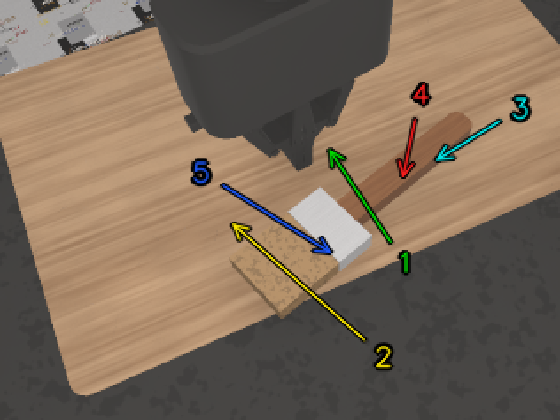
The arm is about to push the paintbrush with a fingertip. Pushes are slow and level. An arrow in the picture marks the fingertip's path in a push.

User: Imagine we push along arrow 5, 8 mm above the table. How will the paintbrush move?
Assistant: It slides, and turns counterclockwise by about 25° (seen from above).
